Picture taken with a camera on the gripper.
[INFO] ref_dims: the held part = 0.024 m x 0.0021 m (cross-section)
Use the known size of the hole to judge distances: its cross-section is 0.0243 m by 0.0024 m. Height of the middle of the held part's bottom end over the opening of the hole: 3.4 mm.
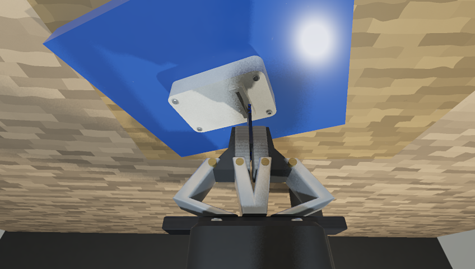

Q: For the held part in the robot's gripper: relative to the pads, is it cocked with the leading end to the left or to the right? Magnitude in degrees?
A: 0.0°
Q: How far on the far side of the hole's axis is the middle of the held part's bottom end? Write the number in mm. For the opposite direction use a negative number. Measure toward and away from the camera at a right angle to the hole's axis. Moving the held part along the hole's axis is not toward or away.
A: +8.4
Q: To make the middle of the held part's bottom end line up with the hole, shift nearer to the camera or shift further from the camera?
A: Nearer
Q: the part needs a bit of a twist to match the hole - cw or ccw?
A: ccw
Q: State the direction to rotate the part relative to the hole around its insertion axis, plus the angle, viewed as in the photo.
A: counterclockwise, 20.7°
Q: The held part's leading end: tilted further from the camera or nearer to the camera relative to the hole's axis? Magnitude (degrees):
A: 0.0°
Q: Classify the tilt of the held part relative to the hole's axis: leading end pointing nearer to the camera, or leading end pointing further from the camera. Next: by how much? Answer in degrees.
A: 0.0°
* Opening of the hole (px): (243, 104)
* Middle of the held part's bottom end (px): (248, 115)
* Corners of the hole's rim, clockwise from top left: (235, 92), (238, 91), (250, 114), (247, 115)
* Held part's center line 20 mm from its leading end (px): (249, 138)
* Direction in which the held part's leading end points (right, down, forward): [0.00, -0.82, 0.58]
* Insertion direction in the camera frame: [0.00, -0.82, 0.58]
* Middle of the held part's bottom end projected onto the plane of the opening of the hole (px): (248, 111)
